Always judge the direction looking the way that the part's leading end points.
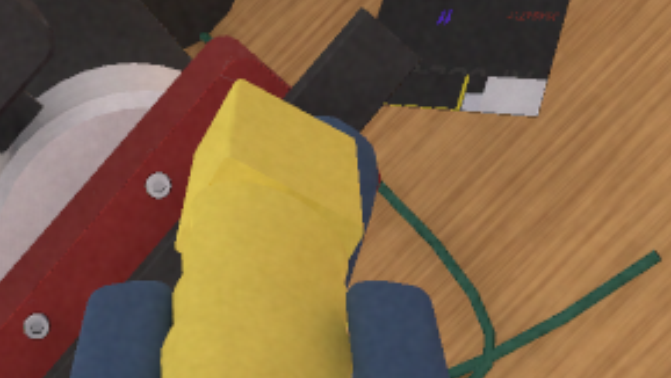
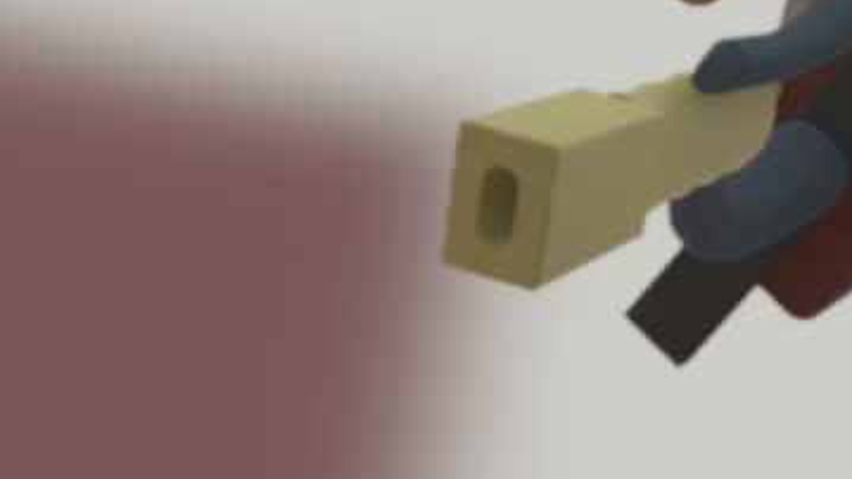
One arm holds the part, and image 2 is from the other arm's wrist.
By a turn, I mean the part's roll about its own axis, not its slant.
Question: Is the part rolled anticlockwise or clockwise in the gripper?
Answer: clockwise

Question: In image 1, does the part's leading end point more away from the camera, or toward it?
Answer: away
